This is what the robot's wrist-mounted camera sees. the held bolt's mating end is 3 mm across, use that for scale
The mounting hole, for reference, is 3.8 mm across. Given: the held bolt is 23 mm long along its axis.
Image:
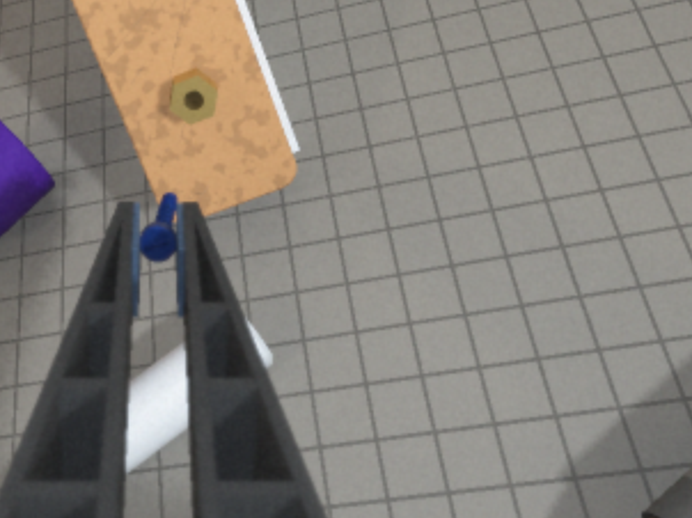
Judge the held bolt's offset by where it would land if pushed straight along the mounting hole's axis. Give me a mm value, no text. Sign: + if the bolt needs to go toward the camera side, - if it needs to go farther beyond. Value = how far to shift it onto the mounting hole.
13.9
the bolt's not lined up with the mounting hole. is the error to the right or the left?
to the left
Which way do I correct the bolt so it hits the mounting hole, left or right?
right
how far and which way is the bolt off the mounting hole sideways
5.6 mm left
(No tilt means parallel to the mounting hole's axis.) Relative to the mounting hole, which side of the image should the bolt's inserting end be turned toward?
Left
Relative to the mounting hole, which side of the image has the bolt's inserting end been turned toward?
Right
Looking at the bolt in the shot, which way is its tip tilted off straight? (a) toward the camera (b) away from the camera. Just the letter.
b
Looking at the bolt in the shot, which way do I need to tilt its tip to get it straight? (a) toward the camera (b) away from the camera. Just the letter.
a
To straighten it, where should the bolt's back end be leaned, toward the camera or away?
It should be leaned away from the camera.
